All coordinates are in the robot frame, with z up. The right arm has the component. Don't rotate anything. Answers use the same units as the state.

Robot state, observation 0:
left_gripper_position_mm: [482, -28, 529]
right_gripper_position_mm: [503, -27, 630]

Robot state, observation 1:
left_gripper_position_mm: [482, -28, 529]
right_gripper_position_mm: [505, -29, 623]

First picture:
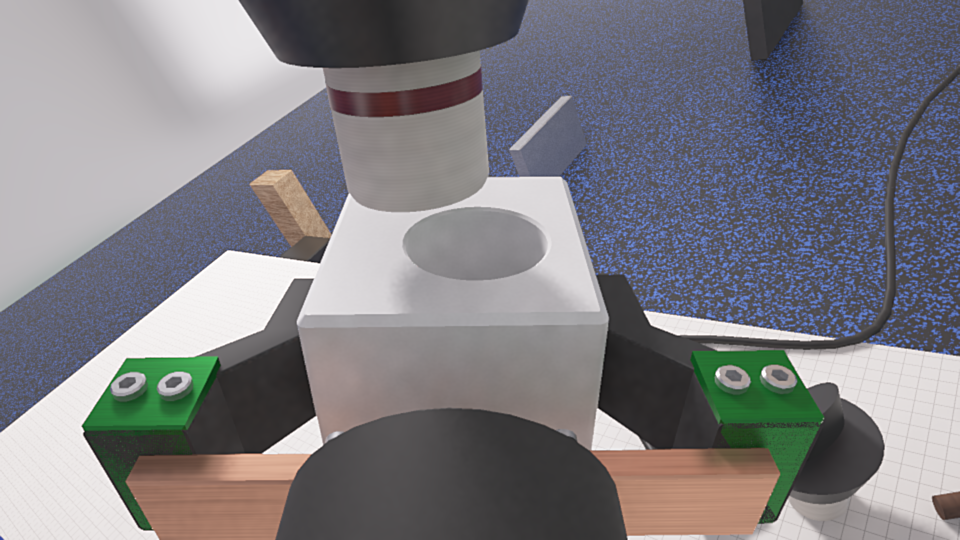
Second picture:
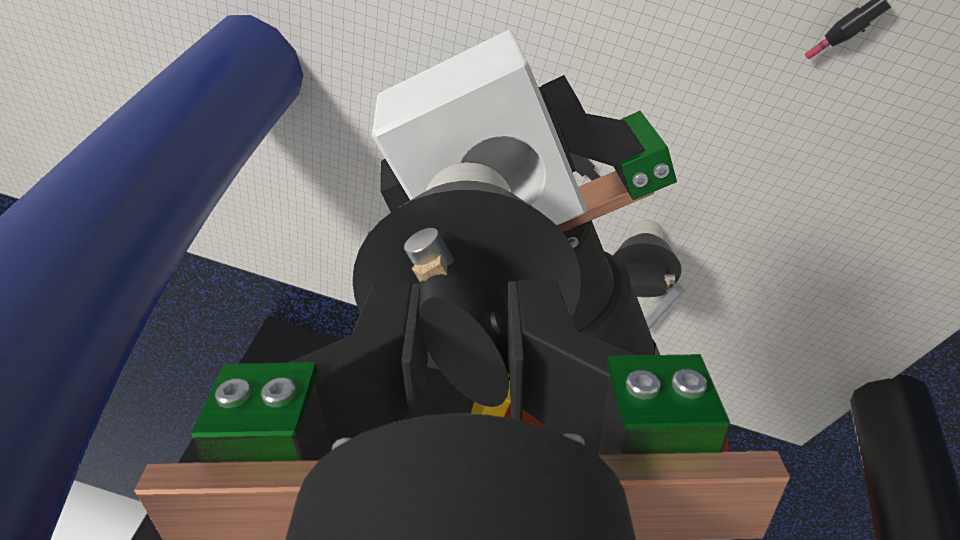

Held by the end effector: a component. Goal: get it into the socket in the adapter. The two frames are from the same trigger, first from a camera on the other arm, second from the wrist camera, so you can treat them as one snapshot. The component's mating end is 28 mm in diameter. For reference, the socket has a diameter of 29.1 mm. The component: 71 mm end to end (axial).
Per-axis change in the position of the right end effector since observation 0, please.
[2, -2, -7]

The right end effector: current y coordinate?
-29 mm
